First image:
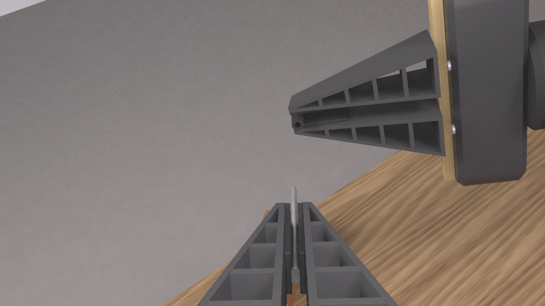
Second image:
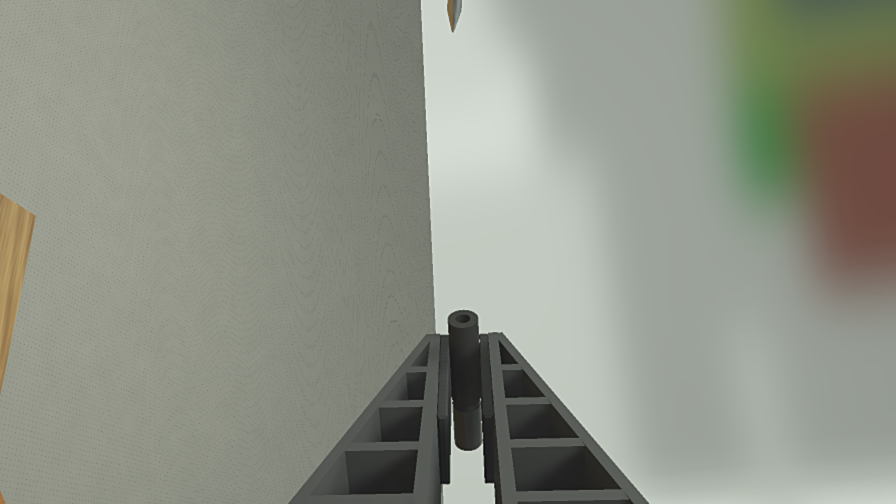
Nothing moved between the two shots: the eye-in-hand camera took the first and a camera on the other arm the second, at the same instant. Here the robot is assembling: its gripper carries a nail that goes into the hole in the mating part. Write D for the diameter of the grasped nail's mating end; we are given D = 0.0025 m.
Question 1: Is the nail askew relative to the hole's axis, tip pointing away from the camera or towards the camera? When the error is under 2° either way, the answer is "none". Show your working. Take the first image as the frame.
Tip at (293, 186)
50 mm back along its center line: (295, 259)
If it were straight, that would be at (295, 272)
The difference has a component of 12.5 px towards the camera
At about 2.36 px/mm, that's 12.5 / 2.36 = 5.3 mm
Its tail end leans asin(5.3 / 50) = 6° that way, so its tip points away from the camera
Answer: Away
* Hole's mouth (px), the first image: (297, 124)
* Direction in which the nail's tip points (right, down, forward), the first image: [0.03, -0.40, 0.92]
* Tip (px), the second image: (452, 32)
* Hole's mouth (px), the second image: (462, 318)
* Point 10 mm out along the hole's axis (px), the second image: (461, 277)
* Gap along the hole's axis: 57.6 mm
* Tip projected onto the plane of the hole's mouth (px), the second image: (464, 311)
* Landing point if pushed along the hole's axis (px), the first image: (293, 125)

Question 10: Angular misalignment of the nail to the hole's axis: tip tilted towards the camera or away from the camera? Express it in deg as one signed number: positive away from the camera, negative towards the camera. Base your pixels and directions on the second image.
1
